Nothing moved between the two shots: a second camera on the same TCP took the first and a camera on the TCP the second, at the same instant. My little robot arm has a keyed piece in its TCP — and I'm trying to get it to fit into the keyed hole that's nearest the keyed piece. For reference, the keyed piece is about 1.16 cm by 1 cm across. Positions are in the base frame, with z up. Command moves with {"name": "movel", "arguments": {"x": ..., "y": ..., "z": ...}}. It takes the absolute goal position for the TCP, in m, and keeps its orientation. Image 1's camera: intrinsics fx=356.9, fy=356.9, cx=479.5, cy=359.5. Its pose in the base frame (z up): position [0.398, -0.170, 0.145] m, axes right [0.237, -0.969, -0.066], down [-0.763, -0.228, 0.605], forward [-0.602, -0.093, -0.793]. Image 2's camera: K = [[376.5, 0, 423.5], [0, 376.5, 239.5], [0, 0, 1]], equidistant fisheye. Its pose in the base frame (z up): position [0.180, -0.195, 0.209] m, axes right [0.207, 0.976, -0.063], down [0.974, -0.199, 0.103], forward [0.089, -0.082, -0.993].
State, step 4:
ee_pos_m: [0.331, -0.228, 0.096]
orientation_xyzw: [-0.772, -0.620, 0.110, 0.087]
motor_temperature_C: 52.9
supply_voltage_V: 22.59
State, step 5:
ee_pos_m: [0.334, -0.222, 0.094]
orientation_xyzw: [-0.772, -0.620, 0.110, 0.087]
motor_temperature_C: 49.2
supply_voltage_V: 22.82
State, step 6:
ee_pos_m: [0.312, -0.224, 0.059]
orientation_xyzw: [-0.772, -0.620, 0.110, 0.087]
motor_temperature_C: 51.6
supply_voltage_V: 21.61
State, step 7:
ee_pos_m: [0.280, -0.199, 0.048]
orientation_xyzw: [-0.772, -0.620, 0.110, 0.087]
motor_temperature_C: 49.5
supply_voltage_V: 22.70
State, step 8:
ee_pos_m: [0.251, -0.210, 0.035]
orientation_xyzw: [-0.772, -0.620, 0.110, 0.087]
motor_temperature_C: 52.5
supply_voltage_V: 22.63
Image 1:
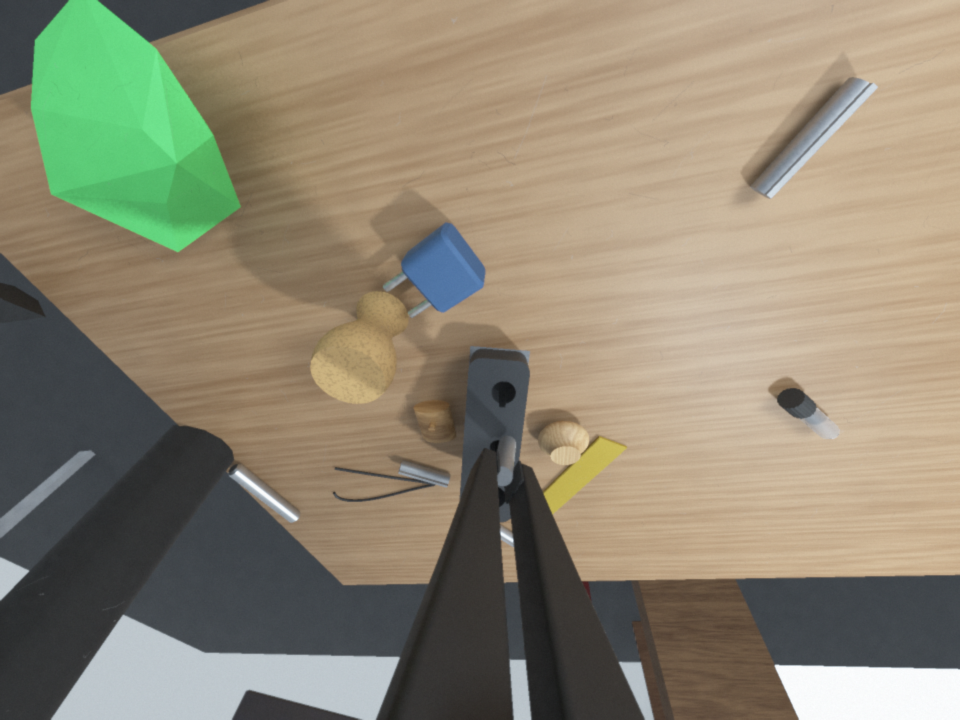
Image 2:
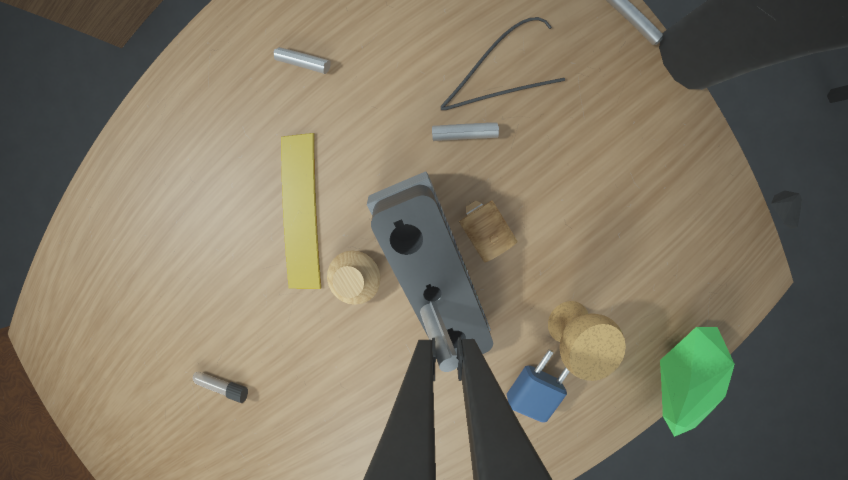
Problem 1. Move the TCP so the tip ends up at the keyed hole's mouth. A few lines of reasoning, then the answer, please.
Now at [0.251, -0.210, 0.035]
Move by [-0.008, 0.004, -0.003]
x: 0.251 - 0.008 = 0.243
y: -0.210 + 0.004 = -0.206
z: 0.035 - 0.003 = 0.032
=> {"name": "movel", "arguments": {"x": 0.243, "y": -0.206, "z": 0.032}}
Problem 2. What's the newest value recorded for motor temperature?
52.5 C
